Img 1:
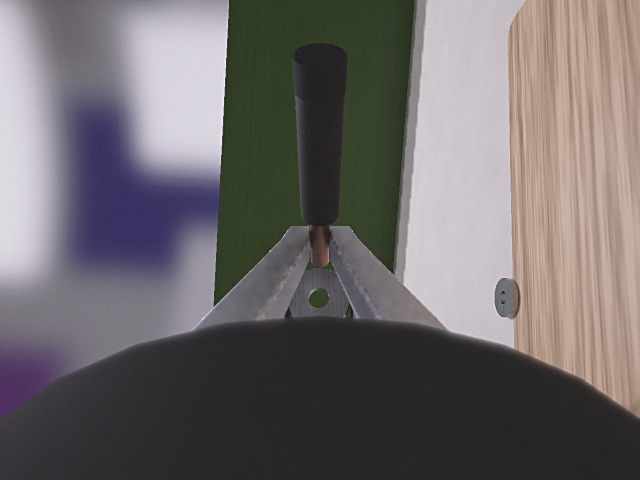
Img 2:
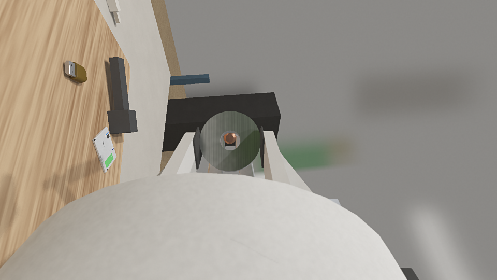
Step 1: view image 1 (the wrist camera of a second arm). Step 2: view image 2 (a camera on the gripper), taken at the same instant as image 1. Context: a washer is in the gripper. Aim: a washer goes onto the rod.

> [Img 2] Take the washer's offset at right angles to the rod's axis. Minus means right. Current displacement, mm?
-0.7 mm
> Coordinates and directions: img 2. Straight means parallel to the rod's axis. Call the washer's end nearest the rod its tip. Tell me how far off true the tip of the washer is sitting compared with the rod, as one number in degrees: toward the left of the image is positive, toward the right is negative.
-3.3°
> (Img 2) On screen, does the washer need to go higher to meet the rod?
No
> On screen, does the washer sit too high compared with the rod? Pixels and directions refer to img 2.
Yes
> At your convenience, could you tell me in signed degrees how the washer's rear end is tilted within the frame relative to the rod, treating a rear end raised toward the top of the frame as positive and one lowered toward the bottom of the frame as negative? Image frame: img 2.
+18.7°
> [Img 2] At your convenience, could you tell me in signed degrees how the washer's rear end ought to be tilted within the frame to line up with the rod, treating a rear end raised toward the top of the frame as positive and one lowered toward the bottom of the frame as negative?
-18.7°
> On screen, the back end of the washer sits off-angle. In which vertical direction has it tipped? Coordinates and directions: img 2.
Up
